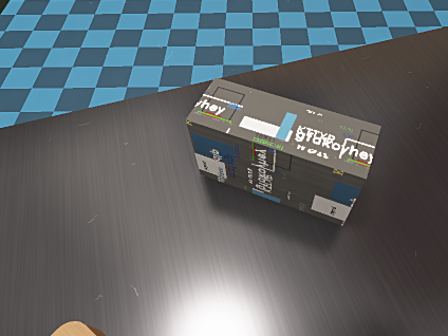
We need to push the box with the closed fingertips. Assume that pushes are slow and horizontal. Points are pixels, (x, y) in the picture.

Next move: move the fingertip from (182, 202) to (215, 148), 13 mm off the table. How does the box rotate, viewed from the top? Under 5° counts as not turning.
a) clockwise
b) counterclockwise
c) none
a
